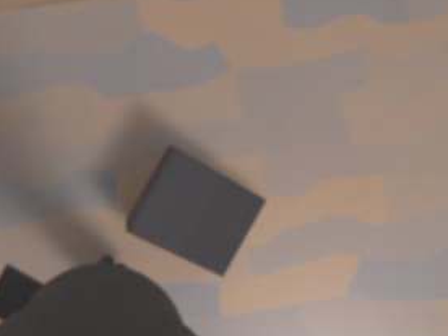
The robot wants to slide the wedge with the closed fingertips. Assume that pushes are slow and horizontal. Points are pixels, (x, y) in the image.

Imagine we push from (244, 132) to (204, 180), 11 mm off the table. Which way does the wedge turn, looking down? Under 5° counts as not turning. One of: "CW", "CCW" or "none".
none
